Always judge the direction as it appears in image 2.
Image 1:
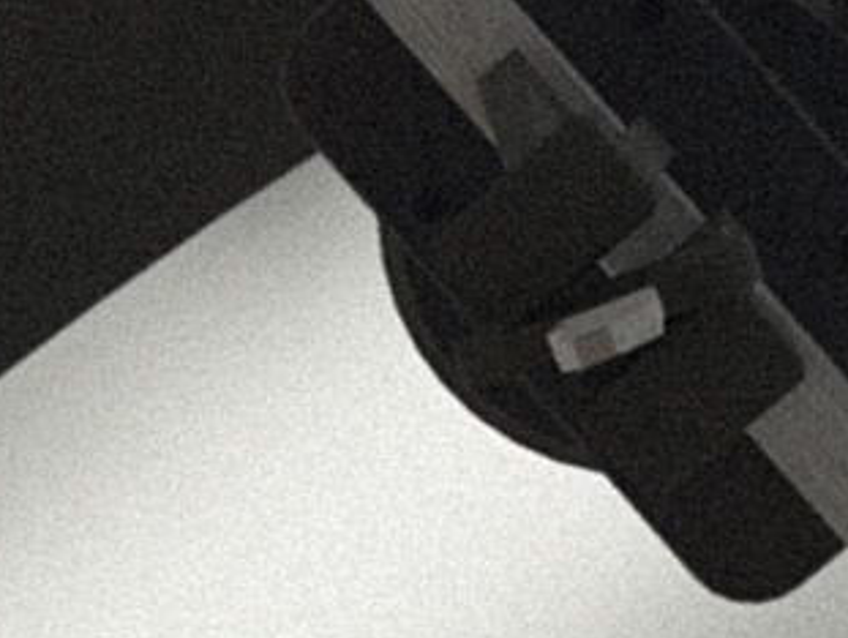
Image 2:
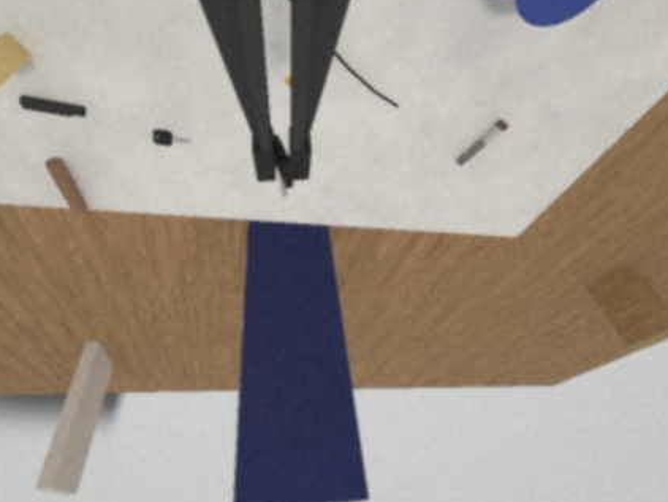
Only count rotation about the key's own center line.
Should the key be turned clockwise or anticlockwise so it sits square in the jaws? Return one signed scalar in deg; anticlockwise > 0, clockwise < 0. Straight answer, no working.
-19.8
